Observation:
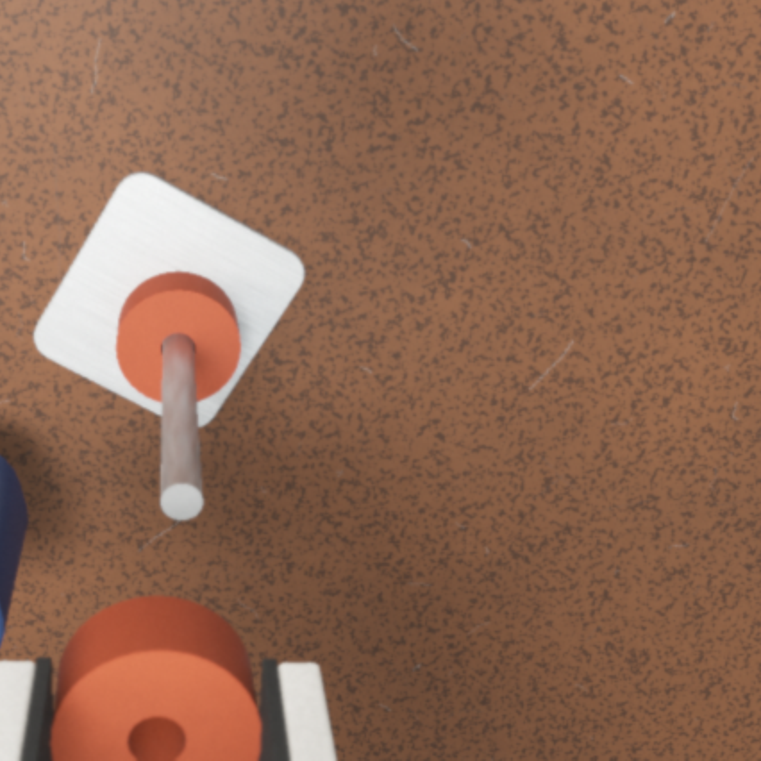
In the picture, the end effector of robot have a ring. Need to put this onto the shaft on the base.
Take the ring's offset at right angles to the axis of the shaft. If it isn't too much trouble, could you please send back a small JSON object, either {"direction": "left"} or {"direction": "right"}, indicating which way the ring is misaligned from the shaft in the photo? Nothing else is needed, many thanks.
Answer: {"direction": "left"}

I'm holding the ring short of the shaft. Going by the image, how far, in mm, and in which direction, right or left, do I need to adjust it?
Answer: 3.8 mm, right

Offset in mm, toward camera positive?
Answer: -8.6 mm

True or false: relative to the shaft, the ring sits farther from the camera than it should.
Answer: True

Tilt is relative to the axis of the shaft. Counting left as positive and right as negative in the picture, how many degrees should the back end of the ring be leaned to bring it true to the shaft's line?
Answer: 2°

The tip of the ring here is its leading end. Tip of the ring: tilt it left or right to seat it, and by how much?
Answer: Right by 2°

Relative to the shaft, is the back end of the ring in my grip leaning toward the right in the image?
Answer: Yes

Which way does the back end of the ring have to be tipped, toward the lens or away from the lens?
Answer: Away from the lens

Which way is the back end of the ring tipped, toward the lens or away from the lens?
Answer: Toward the lens

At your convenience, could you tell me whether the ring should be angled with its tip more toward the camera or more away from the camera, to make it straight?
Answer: Toward
